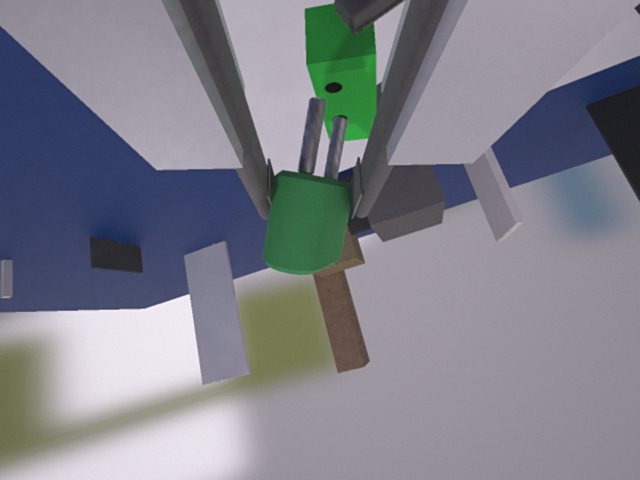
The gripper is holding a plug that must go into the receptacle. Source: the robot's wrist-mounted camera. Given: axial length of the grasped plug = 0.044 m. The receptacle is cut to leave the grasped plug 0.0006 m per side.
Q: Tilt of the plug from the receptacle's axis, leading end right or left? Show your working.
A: Leading end at (330, 109)
30 mm back along its center line: (312, 215)
If it were straight, that would be at (335, 214)
The difference has a component of 25.0 px left
At about 3.61 px/mm, that's 25.0 / 3.61 = 6.9 mm
Its rear end leans asin(6.9 / 30) = 13° that way, so its leading end points right
So: right

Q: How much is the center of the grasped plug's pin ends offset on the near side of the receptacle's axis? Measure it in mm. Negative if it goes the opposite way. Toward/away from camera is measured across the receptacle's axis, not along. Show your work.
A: Leading end at (330, 109), receptacle at (337, 104)
Gap along the axis ≈ 11.6 mm
Pushed straight in, it lands at (329, 72)
Its miss has a component of 33.1 px to the near side
Scale that way ≈ 1.95 px/mm
Offset = 33.1 / 1.95 = 17.0 mm
So: 17.0

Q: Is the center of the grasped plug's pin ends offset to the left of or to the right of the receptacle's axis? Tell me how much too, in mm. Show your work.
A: Leading end at (330, 109), receptacle at (337, 104)
Gap along the axis ≈ 11.6 mm
Pushed straight in, it lands at (329, 72)
Its miss has a component of 6.4 px left
Scale that way ≈ 3.24 px/mm
Offset = 6.4 / 3.24 = 2.0 mm
So: left, 2.0 mm

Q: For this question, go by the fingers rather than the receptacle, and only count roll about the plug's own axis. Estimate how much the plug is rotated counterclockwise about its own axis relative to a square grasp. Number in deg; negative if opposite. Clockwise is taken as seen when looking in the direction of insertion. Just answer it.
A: 23

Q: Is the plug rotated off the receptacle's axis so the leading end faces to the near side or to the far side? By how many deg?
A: near side, 18°

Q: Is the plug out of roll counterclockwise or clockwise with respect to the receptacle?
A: counterclockwise

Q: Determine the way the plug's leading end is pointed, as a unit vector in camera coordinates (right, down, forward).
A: [0.17, -0.97, -0.14]

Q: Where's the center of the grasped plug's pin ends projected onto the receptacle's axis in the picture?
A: (338, 137)
